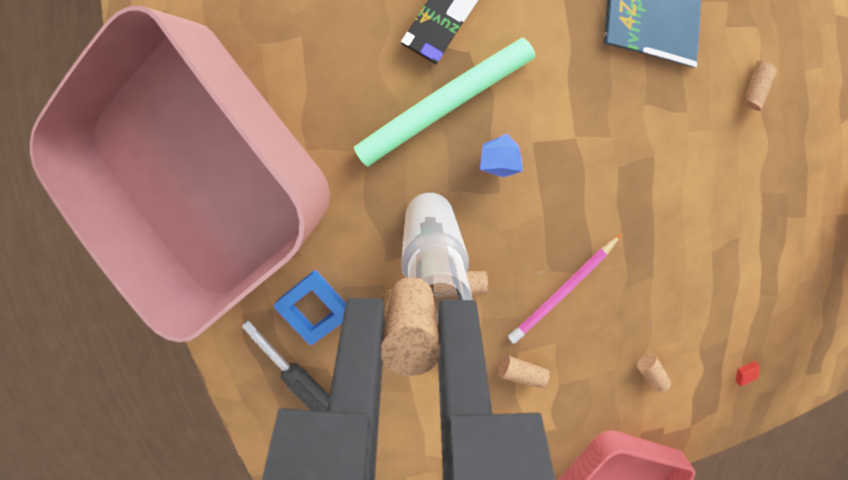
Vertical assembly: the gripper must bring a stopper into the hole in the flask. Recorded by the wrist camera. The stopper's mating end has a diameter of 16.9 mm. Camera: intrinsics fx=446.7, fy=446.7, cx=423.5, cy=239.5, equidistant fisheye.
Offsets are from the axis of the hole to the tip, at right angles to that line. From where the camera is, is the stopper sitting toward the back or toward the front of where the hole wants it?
front
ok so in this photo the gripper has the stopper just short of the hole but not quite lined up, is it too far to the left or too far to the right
too far to the left
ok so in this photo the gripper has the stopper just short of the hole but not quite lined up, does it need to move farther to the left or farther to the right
farther to the right
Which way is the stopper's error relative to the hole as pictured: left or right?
Left
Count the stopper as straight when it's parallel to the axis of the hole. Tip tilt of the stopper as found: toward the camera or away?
As found, the tip is tilted 3° toward the camera.
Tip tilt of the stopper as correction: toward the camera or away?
As correction, the tip should be tilted 3° away from the camera.
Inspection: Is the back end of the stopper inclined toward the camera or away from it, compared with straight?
The back end is inclined 3° away from the camera.
